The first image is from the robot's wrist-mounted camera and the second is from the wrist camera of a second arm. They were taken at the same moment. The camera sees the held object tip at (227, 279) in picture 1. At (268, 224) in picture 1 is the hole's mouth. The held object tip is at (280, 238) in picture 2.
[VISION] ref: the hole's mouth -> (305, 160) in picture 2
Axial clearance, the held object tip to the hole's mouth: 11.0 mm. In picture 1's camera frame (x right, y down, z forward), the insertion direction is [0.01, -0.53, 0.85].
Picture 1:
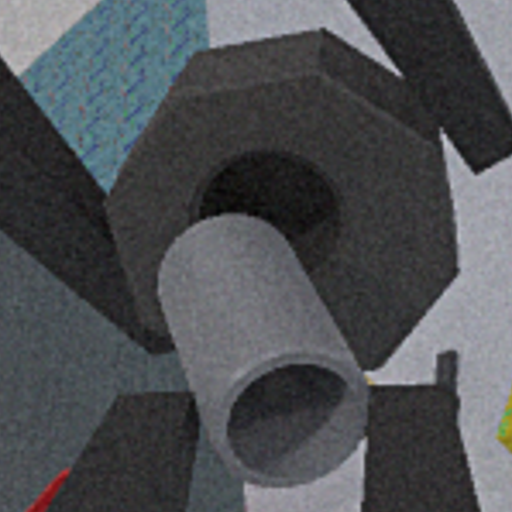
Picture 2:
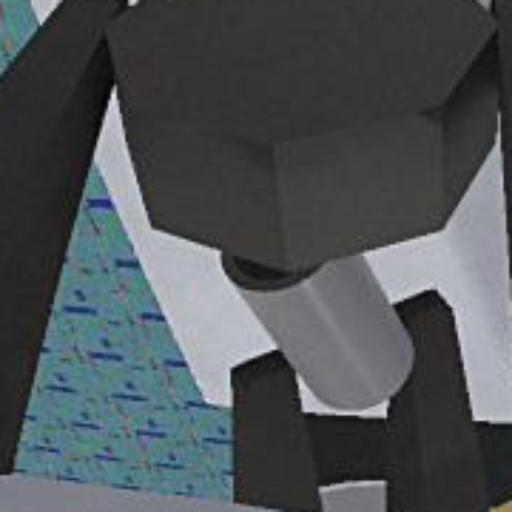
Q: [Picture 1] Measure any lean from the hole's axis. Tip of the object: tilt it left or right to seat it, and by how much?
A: Right by 18.0°
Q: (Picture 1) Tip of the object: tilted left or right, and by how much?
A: Left by 18.0°
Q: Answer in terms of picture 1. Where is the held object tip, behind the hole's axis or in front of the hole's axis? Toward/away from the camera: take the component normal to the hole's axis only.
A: Behind
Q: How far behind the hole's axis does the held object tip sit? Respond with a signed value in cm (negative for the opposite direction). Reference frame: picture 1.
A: 0.22
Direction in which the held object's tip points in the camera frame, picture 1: [-0.31, -0.51, 0.80]
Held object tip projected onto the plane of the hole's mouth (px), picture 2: (271, 164)
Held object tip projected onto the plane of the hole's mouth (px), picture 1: (238, 235)
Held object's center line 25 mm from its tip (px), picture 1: (281, 398)
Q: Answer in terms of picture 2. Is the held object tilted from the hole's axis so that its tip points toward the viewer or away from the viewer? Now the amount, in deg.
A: Toward, 7.6°
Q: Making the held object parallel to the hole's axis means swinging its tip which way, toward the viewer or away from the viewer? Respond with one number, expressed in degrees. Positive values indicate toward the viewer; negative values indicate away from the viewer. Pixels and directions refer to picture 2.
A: -7.6
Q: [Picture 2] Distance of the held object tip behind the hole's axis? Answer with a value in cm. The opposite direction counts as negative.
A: -0.02
